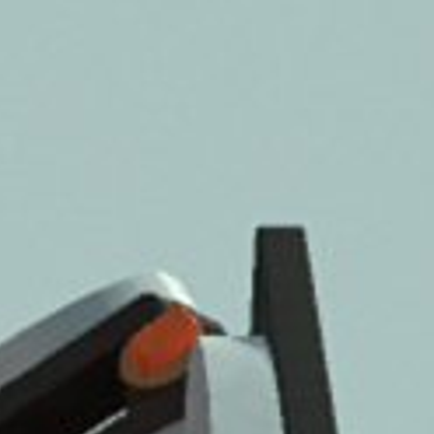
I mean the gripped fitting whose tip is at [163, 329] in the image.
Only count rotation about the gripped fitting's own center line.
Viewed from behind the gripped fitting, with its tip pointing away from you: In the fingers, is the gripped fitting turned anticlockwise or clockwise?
Clockwise
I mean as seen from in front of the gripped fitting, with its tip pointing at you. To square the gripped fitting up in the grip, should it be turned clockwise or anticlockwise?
Clockwise
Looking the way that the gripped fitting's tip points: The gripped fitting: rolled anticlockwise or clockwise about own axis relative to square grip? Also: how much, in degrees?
Clockwise, 5.6°
